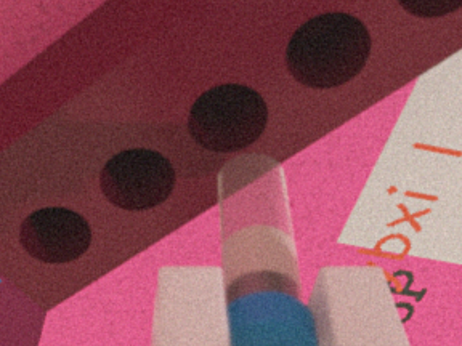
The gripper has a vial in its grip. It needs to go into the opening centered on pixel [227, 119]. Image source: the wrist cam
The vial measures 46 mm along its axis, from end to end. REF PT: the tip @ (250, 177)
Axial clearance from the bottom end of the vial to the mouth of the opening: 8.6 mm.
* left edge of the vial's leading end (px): (221, 183)
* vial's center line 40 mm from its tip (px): (265, 326)
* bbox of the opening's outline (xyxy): [187, 83, 268, 153]
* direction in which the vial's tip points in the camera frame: [0.09, -0.62, 0.78]
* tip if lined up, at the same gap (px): (233, 143)
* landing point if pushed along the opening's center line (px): (244, 152)
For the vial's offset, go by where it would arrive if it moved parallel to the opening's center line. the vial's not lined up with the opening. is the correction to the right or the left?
to the left
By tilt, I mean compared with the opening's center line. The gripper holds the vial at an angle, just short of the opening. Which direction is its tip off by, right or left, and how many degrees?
Right, 5 degrees
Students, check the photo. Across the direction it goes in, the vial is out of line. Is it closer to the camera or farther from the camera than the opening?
Farther
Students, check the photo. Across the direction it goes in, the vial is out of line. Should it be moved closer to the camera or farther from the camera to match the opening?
Closer
